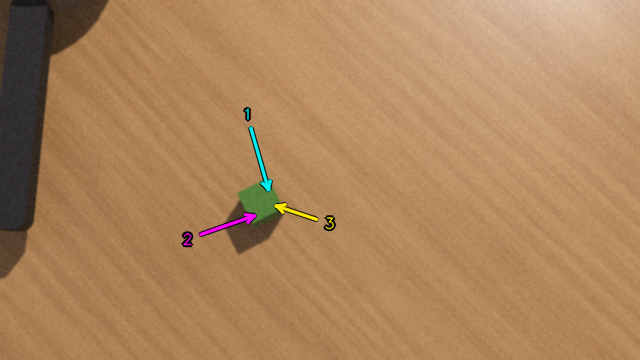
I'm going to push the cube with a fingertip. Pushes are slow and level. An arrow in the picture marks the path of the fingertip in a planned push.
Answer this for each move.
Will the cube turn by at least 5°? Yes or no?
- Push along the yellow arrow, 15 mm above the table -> No
